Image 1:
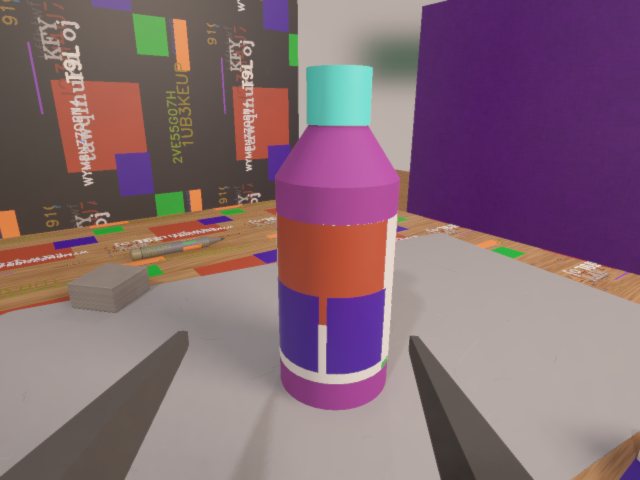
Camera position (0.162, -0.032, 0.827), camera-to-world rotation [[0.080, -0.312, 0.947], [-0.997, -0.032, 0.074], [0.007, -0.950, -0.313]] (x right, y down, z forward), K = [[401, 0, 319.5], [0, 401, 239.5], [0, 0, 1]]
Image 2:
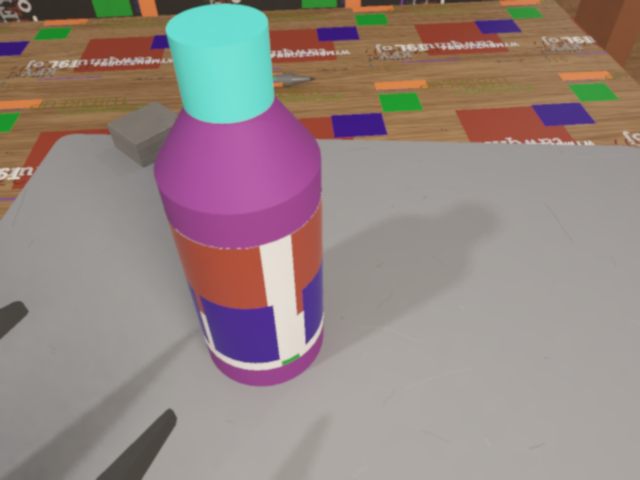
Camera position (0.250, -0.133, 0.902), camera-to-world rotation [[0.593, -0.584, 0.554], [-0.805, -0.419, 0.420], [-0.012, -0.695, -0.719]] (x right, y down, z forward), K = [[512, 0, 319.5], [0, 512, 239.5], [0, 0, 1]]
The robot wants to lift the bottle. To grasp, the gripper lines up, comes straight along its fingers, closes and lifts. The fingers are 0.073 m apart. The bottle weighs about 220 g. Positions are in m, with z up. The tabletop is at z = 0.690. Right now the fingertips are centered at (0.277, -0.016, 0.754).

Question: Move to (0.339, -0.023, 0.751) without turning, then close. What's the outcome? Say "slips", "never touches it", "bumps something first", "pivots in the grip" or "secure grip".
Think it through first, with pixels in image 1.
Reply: Open fingertips: (254, 272) and (407, 274)
Their height above the table: 0.061 m
Way in: clear.
The fingers overlap it by 0.022 m from their tips.
Width at the pads: 0.053 m
Once gripped, the pads press on it about 15° from head-on.
Weight: about 220 g
Center of mass: (335, 263)
The pads can hold that.
Answer: secure grip
